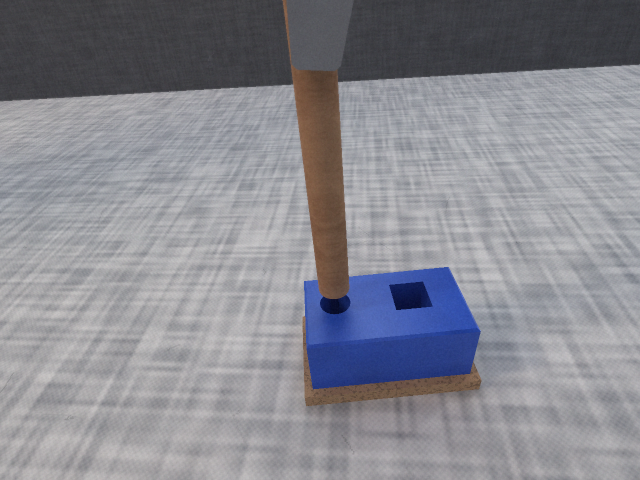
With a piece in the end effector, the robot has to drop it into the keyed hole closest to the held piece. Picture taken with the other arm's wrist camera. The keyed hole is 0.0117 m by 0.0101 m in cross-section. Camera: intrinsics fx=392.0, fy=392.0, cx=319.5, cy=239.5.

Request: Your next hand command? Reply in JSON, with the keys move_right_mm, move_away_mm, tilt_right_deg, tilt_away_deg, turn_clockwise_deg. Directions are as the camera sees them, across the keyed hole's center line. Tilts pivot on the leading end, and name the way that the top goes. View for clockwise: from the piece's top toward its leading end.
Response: {"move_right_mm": 0.0, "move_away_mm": -0.1, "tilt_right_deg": 0, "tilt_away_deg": 2, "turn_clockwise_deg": -1}
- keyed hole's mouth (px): (335, 302)
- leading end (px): (334, 288)
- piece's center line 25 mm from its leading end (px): (328, 226)
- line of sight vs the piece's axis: 44.2°
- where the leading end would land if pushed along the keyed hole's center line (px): (335, 302)
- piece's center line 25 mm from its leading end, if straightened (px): (329, 224)
